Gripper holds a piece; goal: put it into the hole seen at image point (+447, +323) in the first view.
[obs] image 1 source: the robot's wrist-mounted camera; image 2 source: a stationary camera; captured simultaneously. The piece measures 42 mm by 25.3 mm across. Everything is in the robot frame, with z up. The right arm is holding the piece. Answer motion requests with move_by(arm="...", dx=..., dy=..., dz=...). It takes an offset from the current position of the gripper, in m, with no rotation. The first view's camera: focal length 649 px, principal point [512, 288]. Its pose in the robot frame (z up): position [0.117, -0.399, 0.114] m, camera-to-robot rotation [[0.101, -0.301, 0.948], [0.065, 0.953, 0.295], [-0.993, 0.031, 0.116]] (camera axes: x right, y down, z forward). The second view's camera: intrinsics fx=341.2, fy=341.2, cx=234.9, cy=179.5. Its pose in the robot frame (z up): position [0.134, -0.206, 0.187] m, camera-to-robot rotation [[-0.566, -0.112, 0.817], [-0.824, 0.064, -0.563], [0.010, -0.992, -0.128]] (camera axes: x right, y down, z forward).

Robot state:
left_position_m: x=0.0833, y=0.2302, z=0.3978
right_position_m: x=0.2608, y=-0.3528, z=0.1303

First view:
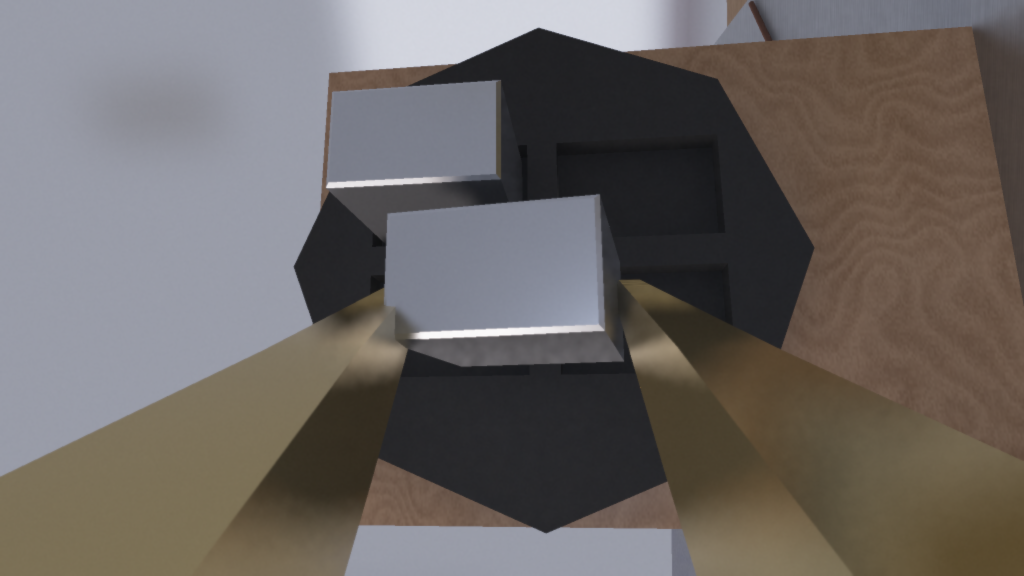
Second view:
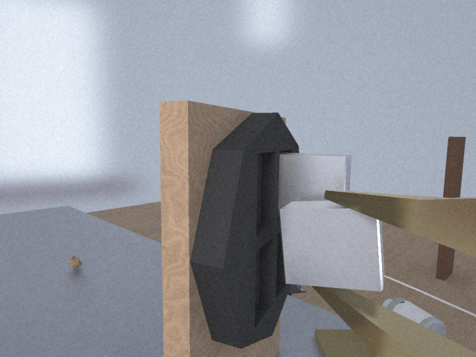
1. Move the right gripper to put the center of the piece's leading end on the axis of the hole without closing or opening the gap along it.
move_by(arm="right", dx=0.0005, dy=-0.0009, dz=0.0277)

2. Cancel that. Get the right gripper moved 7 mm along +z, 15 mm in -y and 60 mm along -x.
move_by(arm="right", dx=-0.0600, dy=-0.0150, dz=0.0070)
